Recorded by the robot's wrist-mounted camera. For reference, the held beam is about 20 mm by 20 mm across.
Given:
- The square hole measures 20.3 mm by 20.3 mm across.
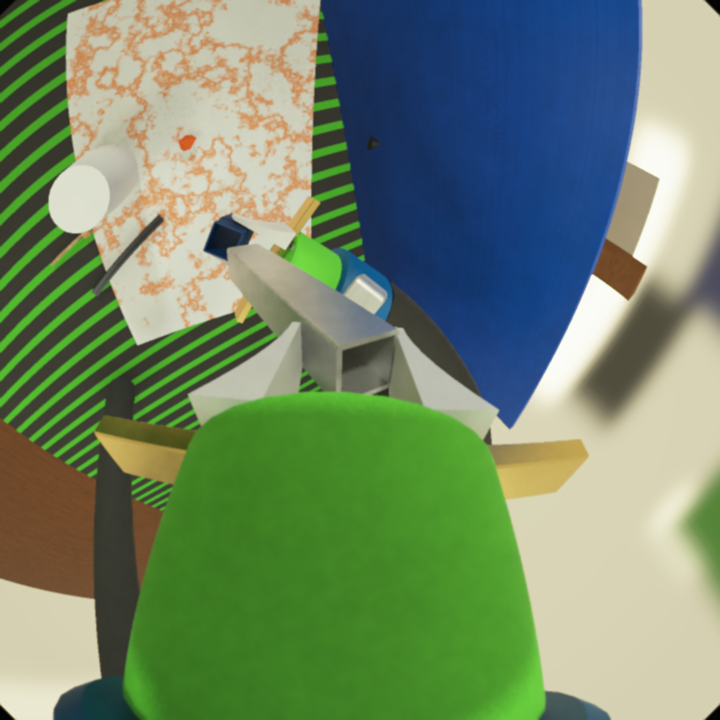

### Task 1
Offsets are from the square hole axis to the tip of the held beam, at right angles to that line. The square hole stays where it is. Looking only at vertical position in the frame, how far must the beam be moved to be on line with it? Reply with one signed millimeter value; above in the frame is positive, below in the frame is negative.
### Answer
+10.9 mm
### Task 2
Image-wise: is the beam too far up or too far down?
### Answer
Too far down
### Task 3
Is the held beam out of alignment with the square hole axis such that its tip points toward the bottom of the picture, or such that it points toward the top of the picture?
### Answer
up
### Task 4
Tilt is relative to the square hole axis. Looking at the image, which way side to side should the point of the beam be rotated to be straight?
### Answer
Right
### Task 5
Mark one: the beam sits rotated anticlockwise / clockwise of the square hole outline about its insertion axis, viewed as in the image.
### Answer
anticlockwise
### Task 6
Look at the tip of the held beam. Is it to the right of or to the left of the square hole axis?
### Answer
right
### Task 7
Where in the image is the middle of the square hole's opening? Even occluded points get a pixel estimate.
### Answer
(222, 241)
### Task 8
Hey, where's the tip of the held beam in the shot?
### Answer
(244, 261)
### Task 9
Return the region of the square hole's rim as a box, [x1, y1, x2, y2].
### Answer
[204, 222, 242, 260]
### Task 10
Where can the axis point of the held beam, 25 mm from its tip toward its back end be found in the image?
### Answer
(255, 271)
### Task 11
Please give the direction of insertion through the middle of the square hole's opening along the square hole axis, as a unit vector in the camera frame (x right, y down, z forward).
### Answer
[-0.18, -0.51, 0.84]
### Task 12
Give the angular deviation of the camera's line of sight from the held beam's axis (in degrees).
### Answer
19
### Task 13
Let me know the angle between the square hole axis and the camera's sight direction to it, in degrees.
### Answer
16
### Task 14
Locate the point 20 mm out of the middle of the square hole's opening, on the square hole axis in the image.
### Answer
(215, 247)
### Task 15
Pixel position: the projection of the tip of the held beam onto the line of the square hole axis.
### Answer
(214, 247)
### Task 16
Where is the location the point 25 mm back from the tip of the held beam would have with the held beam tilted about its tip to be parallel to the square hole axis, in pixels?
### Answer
(236, 271)
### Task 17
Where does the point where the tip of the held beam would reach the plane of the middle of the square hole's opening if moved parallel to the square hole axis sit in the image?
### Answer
(249, 254)
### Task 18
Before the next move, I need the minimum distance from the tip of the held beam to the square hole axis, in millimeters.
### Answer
20.5
